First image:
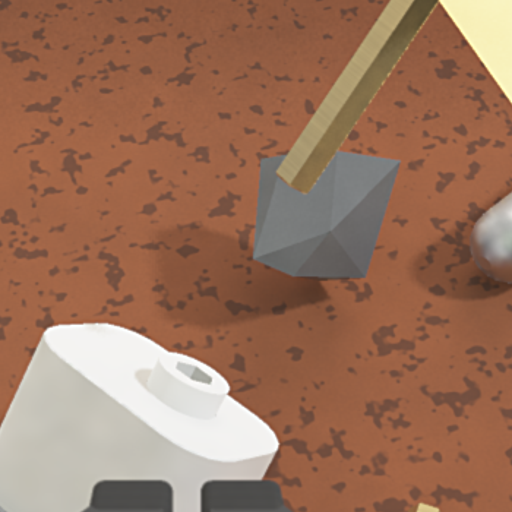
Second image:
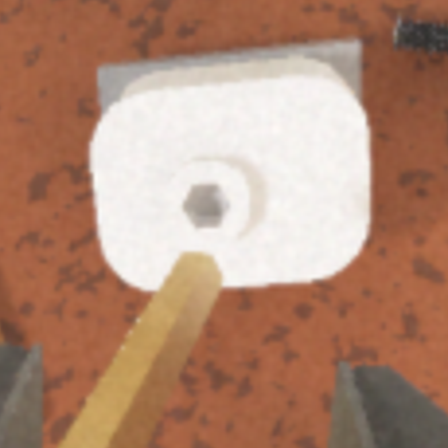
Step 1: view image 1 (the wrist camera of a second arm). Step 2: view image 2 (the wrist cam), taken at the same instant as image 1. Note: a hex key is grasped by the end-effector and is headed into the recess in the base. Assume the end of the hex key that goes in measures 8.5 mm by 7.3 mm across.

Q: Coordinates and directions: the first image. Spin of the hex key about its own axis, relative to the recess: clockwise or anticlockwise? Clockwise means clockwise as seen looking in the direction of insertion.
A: Clockwise

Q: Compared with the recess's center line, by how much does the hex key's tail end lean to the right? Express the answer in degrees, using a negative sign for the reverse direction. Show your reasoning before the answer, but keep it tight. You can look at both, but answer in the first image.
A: Tip at (292,183)
30 mm back along its center line: (380,52)
If it were straight, that would be at (362,42)
The difference has a component of 20.2 px to the right
At about 5.35 px/mm, that's 20.2 / 5.35 = 3.8 mm
Its tail end leans asin(3.8 / 30) = 7° that way, so its tip points to the left
So: 7

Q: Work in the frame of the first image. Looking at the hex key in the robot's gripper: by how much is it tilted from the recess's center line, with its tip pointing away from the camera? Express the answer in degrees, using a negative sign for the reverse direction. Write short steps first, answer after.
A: If it were straight, the hex key would be seen about 79° from end-on
It's seen about 77° from end-on
Its tail end leans 79 - 77 = 2° nearer to the camera, so its tip points further from the camera
So: 2

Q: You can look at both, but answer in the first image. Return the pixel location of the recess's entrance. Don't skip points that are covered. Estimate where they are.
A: (194,373)

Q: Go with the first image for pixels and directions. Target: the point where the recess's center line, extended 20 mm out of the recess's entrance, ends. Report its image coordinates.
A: (237,287)

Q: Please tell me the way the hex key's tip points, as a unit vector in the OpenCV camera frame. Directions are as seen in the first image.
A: [-0.53, 0.79, 0.31]

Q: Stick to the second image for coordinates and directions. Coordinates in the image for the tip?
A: (196,276)

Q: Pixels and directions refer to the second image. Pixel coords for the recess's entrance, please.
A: (206,205)

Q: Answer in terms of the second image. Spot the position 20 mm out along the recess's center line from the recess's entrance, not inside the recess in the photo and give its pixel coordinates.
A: (202,231)

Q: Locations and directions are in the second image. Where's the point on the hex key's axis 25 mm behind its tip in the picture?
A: (163,335)

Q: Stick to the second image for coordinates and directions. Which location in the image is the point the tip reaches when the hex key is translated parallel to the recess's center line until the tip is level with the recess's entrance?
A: (206,211)

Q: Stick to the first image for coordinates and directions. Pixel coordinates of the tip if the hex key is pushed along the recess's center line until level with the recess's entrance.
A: (197,372)
